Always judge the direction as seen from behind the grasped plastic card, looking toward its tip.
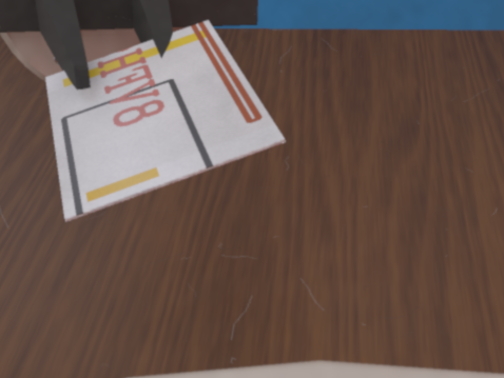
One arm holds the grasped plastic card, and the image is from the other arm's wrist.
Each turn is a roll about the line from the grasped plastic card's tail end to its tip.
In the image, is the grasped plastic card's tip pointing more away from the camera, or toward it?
Toward

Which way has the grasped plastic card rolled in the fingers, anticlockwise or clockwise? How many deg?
17 degrees clockwise
